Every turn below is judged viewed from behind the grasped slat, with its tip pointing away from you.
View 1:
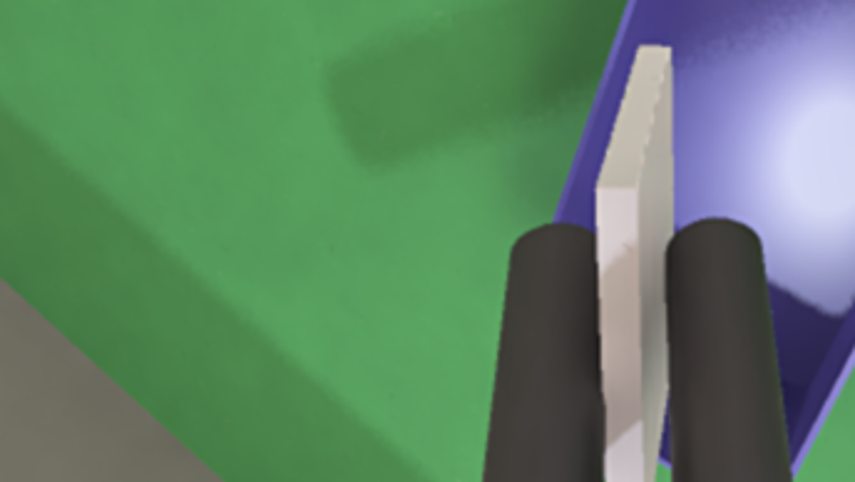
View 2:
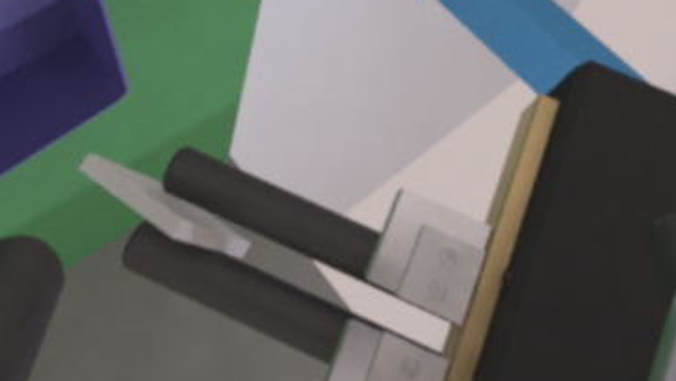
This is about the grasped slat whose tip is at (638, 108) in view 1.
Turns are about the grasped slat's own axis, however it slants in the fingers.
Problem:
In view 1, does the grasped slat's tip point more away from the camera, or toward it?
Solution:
Toward
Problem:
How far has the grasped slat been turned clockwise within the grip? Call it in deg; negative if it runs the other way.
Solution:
-9
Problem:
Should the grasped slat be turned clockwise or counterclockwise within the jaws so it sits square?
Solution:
Clockwise
